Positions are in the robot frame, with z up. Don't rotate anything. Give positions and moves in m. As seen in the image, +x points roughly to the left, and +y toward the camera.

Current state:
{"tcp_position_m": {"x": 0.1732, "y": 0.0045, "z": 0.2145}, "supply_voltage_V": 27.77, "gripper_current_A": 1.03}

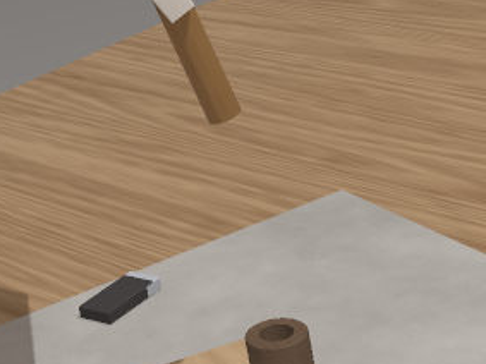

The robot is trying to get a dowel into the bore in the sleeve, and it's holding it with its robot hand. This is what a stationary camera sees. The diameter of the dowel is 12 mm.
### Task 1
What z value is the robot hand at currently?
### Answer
0.2145 m
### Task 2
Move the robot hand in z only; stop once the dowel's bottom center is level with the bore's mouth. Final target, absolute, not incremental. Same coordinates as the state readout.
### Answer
{"x": 0.1732, "y": 0.0045, "z": 0.1398}
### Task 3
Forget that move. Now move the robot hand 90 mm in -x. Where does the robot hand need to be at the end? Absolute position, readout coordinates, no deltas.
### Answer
{"x": 0.0832, "y": 0.0045, "z": 0.2145}
